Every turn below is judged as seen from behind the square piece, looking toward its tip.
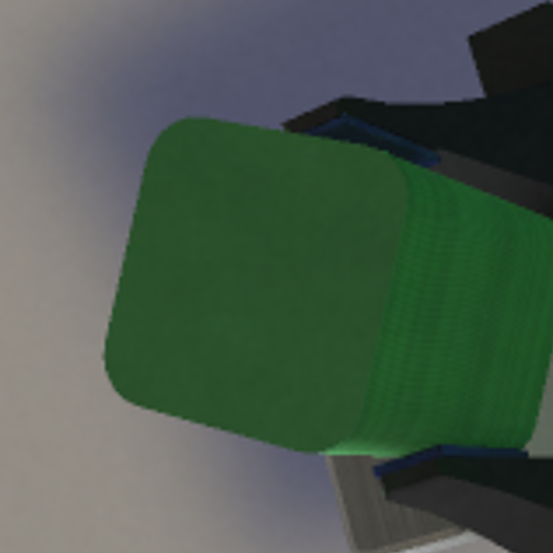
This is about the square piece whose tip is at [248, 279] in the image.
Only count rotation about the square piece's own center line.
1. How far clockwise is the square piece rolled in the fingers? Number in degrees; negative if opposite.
-31
